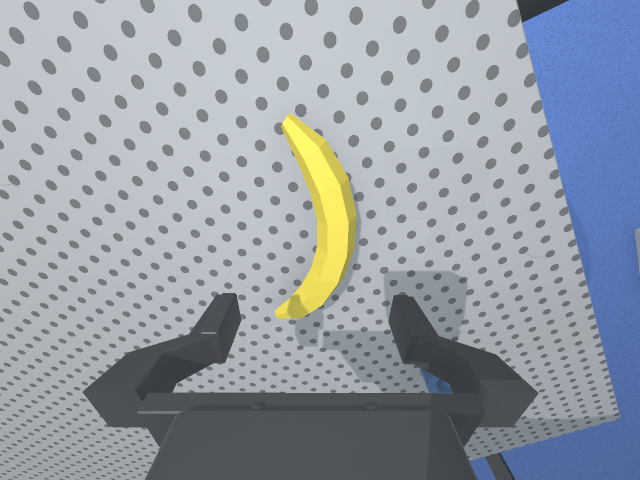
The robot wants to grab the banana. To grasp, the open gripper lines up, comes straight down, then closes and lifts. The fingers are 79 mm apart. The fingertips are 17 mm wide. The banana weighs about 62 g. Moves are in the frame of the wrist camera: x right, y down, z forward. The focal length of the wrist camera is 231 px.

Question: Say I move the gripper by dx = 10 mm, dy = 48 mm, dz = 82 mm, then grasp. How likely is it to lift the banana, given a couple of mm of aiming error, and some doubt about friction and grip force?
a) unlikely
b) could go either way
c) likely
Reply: a

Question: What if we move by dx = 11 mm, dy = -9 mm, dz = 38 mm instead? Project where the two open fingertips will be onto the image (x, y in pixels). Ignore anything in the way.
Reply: (275, 277) and (390, 278)

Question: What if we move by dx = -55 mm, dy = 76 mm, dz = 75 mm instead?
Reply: (205, 371) and (299, 371)

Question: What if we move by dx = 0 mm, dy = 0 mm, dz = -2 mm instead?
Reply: (237, 308) and (391, 309)

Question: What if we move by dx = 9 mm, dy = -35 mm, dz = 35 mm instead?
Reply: (271, 240) and (388, 241)
